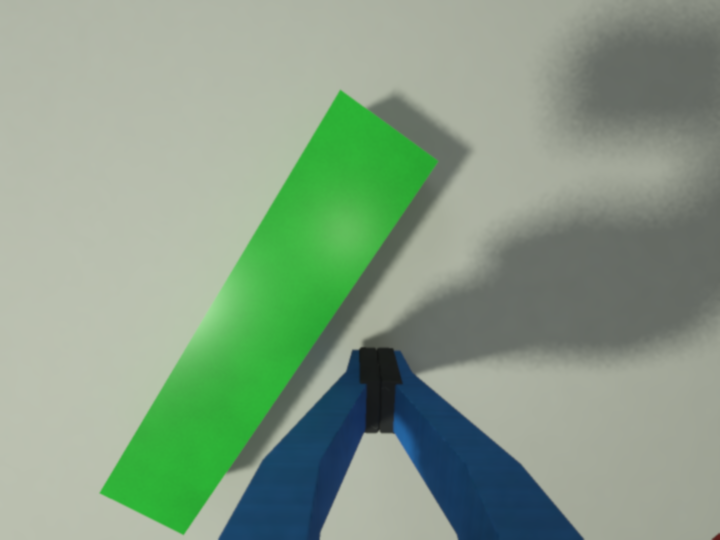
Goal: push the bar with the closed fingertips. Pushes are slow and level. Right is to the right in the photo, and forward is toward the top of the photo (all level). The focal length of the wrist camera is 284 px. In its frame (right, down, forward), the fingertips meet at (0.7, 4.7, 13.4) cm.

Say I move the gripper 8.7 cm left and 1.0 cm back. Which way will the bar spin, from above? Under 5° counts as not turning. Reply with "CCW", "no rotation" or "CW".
CW

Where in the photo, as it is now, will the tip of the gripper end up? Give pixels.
(194, 388)

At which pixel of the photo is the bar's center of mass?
(262, 330)
